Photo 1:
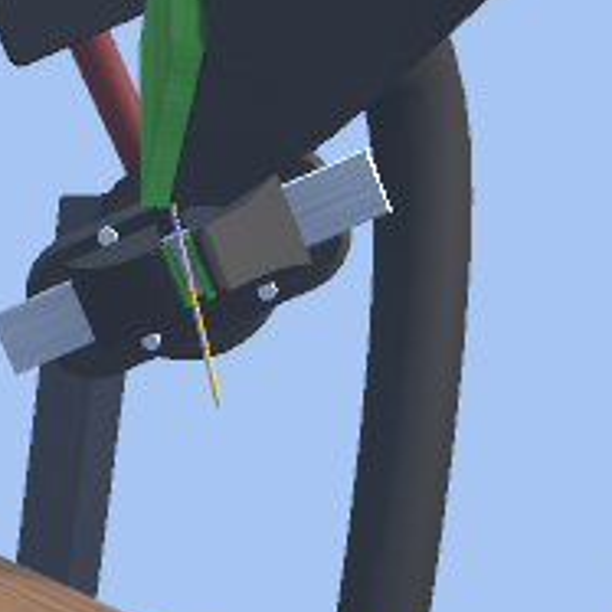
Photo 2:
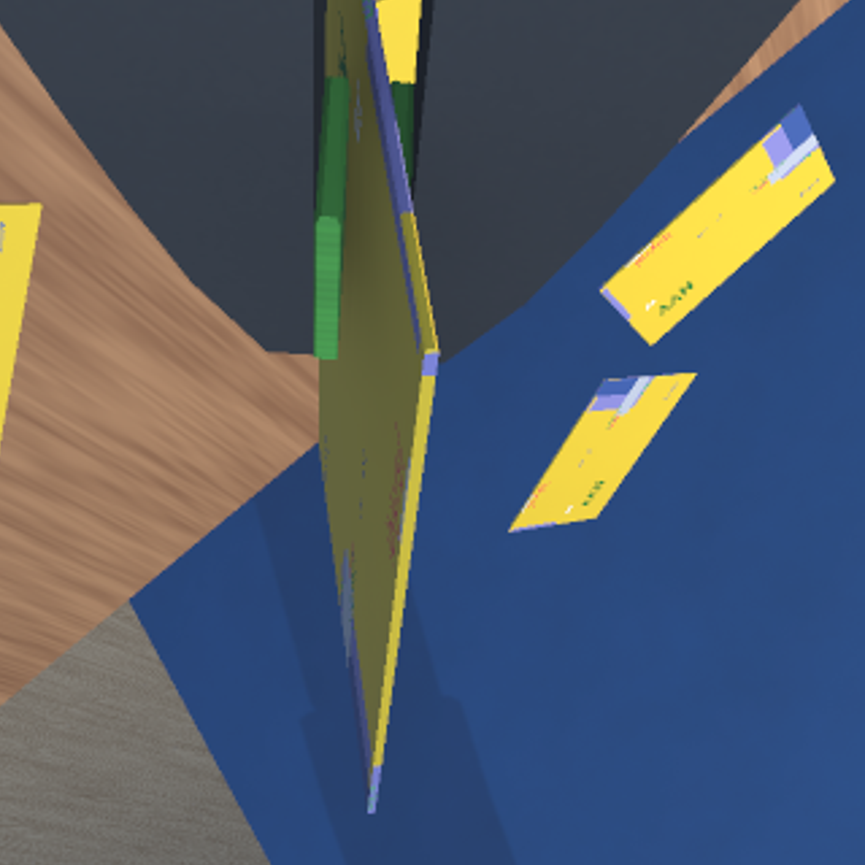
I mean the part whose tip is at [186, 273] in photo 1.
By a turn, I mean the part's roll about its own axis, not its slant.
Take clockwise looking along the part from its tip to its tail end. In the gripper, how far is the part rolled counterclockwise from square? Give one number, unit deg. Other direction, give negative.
-9.2
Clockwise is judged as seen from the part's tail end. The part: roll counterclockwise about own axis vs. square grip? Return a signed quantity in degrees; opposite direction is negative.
9.2
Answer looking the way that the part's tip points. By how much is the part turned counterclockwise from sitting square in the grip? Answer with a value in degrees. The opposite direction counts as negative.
9.2
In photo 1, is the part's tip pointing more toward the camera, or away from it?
Toward
